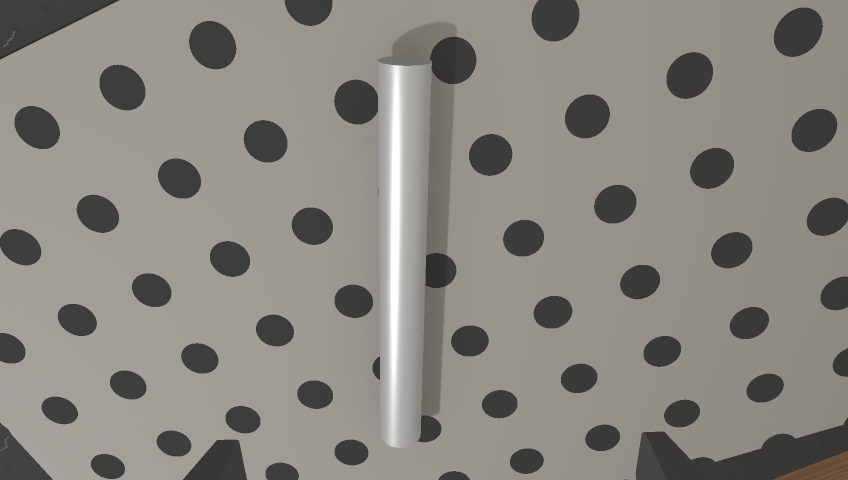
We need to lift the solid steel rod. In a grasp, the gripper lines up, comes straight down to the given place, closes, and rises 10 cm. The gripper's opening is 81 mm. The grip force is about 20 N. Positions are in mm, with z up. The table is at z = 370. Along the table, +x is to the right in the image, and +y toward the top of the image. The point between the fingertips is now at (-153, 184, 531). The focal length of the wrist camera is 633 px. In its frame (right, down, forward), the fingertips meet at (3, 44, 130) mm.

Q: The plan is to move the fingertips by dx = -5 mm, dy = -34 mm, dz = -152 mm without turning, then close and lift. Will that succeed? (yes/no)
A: yes

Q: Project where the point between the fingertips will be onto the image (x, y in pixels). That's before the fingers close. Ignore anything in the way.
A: (422, 259)

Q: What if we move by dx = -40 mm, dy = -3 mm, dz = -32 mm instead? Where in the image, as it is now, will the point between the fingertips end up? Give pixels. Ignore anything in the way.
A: (278, 369)

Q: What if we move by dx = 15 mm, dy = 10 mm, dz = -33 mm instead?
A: (500, 326)

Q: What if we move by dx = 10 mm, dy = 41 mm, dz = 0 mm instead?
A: (497, 281)

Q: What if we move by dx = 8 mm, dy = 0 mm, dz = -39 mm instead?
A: (468, 346)

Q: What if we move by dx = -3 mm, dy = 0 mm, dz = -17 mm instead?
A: (426, 401)
